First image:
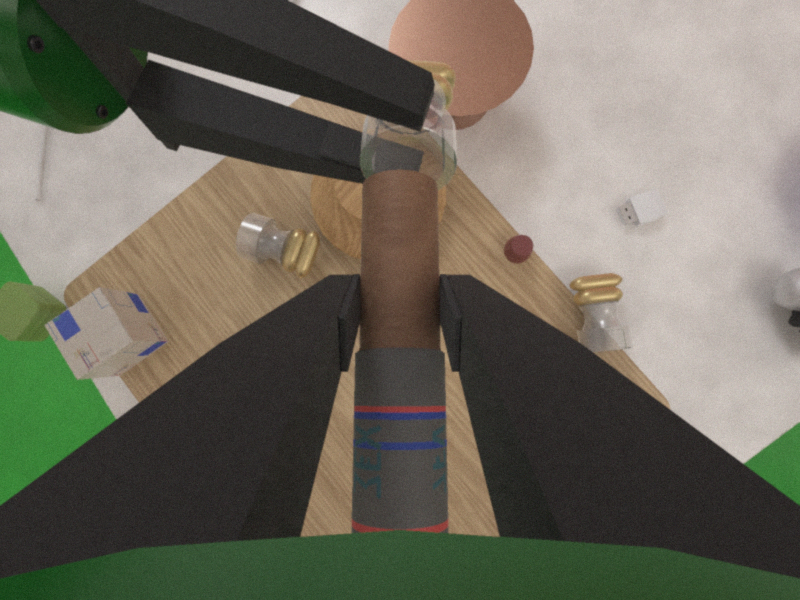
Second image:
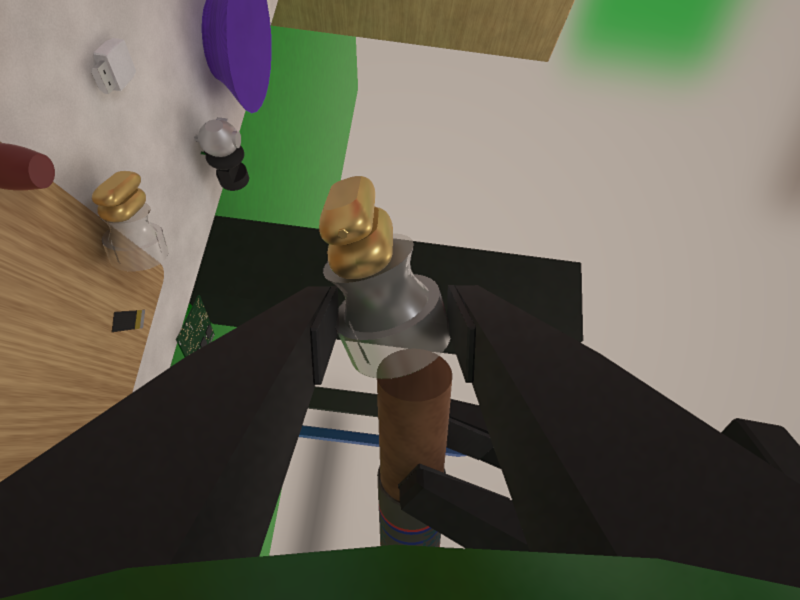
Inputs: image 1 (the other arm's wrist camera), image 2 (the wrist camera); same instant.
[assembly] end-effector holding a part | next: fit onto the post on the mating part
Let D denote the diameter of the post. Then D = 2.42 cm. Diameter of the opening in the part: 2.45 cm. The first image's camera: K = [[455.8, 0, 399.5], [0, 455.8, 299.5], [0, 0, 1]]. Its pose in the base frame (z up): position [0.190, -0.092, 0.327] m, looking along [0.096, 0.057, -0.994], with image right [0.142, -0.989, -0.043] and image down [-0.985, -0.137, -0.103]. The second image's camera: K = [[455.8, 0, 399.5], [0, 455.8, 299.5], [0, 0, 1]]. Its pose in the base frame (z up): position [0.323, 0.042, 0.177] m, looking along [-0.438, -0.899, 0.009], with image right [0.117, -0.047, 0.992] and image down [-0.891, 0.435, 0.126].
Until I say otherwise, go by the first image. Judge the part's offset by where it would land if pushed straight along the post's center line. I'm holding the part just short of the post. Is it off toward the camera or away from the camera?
It's off away from the camera.

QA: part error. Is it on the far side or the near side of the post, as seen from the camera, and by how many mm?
Far side, 5 mm

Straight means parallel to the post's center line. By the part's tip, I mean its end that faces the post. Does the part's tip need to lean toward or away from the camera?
It needs to lean away from the camera.

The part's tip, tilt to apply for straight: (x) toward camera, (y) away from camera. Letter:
y

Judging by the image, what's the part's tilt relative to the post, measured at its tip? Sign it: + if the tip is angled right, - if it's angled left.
-1.6°
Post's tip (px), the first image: [399, 188]
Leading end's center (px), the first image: [408, 165]
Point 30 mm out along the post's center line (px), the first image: [399, 105]
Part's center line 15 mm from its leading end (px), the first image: [409, 134]
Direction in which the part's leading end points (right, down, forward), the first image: [-0.03, 0.87, -0.49]
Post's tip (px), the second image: [414, 373]
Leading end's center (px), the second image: [400, 342]
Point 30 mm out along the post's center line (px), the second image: [416, 295]
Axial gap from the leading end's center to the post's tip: 10 mm
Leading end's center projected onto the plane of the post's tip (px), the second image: [400, 367]
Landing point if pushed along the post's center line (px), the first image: [408, 194]

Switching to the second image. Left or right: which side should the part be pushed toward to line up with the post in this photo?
right

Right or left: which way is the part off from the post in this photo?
It's off to the left.
